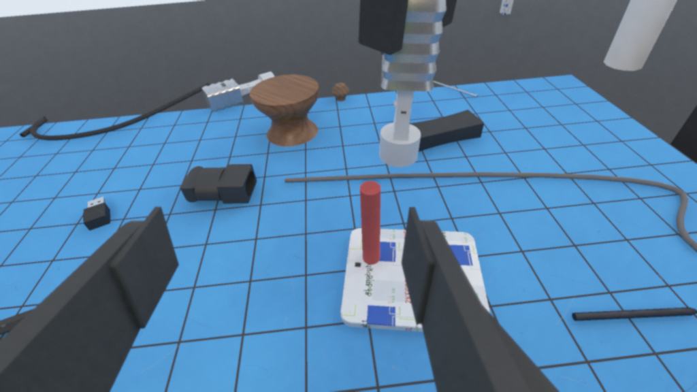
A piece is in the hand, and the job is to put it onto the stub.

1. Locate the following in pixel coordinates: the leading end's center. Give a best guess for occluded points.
(398, 155)

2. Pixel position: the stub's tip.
(370, 187)

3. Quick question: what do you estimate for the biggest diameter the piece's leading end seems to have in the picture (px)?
38 px

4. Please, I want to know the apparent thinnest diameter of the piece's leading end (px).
22 px

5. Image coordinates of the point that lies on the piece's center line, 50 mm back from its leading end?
(407, 72)

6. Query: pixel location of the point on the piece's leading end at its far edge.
(397, 144)

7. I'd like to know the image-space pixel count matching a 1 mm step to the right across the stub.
1.8

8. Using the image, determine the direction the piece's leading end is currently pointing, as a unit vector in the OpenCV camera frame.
[0.01, 0.73, 0.68]

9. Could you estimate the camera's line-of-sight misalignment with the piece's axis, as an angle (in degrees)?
54°

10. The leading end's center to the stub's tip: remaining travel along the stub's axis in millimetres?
7.1 mm

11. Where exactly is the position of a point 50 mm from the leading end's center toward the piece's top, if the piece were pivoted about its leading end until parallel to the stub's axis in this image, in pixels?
(402, 71)

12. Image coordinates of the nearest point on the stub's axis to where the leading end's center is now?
(370, 178)

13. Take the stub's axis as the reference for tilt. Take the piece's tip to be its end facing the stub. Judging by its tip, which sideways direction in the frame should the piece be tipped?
Right

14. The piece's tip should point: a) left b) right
b

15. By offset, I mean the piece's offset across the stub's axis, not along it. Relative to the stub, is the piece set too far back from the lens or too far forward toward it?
Too far back from the lens, 21.0 mm.

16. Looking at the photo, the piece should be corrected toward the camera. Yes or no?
Yes

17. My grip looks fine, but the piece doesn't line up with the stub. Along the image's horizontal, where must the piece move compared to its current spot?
To the left of it.

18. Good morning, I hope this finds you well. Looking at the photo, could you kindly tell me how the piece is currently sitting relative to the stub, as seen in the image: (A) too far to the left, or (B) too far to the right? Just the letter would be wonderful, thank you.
B
